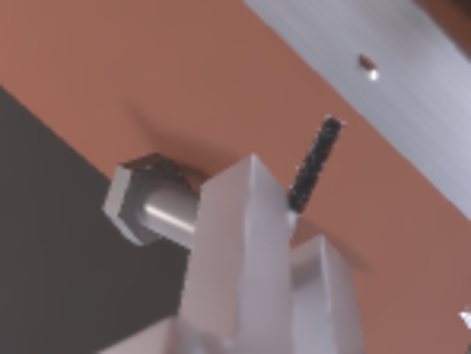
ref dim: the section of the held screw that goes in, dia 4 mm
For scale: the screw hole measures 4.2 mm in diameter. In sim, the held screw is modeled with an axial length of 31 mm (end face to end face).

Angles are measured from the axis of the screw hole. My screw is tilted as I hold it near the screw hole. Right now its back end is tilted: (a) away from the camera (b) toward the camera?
a

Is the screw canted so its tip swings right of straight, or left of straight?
Left

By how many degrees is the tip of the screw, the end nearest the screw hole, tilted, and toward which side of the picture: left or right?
14° to the left

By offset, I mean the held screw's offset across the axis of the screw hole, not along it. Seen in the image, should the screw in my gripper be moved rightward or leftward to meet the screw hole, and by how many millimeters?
Leftward, 1.6 mm

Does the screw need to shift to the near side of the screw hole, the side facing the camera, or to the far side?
far

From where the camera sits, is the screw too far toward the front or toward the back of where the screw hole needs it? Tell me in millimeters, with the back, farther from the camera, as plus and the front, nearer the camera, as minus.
-3.4 mm

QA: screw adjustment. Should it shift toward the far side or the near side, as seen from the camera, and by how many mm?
Far side, 3.4 mm
